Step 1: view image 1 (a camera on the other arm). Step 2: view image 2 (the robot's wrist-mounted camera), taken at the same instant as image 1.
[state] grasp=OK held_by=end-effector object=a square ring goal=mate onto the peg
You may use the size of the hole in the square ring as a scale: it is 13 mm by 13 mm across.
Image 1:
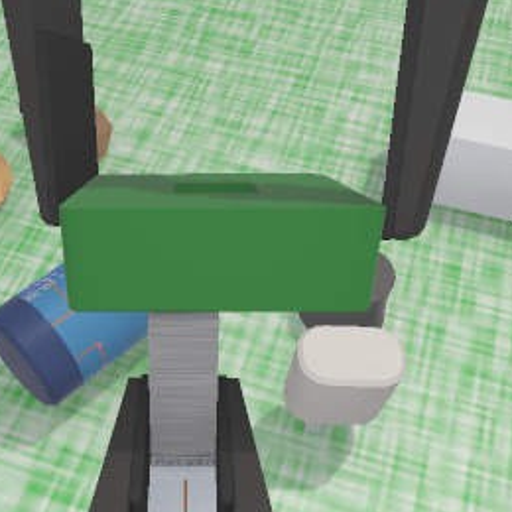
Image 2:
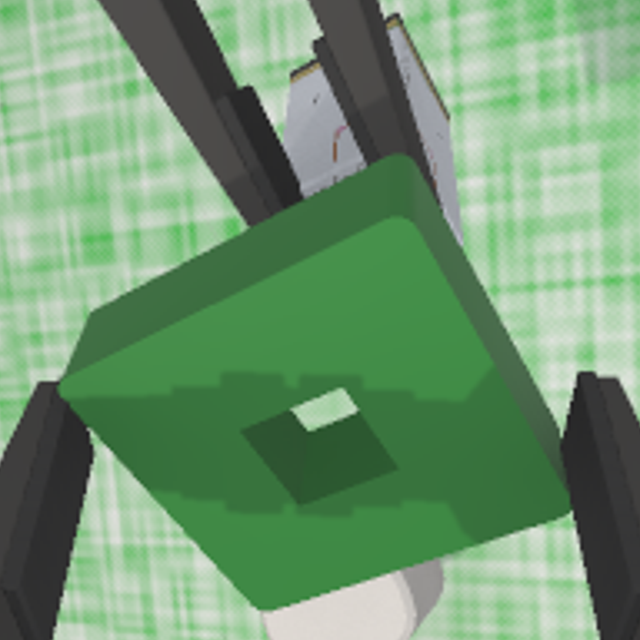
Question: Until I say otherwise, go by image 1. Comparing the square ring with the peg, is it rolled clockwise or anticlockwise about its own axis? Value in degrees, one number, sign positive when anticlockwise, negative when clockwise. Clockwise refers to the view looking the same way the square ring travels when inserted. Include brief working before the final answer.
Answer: Across its leading end, its midline runs from (88, 273) to (337, 273)
Matched to the peg, that would run from (88, 273) to (338, 274)
So it's rolled about 1° anticlockwise
So: +1
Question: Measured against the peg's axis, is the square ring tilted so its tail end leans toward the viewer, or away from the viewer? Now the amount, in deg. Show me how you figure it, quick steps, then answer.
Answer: If it were straight, the square ring would be seen about 79° from end-on
It's seen about 76° from end-on
Its tail end leans 79 - 76 = 3° toward the viewer, so its leading end points away from the viewer
So: 3° toward
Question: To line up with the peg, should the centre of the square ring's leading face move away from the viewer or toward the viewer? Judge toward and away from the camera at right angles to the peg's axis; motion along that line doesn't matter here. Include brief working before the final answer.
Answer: Image 1: leading end at (212, 273), peg at (183, 305)
Image 2: leading end at (327, 376), peg at (371, 341)
Let g be the gap along the axis, d the offset away from image 1's camera, and s the offset to the right in image 1
s ≈ 5.0 mm
In image 1 it looks 5.4 mm out along the axis: 0.97 g + 0.24 d - 0.01 s = 5.4
In image 2 it looks 4.1 mm out along the axis: 0.61 g + 0.71 d + 0.36 s = 4.1
Solving: g = 6.1 mm, d = -2.0 mm
So: Away
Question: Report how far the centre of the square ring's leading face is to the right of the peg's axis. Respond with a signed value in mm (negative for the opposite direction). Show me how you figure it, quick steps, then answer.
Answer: Leading end at (212, 273), peg at (183, 305)
Gap along the axis ≈ 6.0 mm
Pushed straight on, it lands at (211, 308)
Its miss has a component of 28.2 px to the right
Scale that way ≈ 5.62 px/mm
Offset = 28.2 / 5.62 = 5.0 mm
So: +5.0
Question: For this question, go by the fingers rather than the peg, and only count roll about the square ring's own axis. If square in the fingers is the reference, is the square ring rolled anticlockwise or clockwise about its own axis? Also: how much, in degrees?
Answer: 29° anticlockwise
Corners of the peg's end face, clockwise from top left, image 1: (155, 298), (212, 298), (214, 313), (152, 313)
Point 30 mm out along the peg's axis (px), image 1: (184, 115)
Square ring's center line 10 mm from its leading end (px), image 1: (214, 212)
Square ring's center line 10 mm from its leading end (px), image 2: (322, 428)
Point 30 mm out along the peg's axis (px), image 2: (371, 519)
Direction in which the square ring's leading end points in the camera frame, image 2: [0.10, -0.67, 0.73]
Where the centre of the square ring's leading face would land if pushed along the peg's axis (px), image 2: (328, 346)
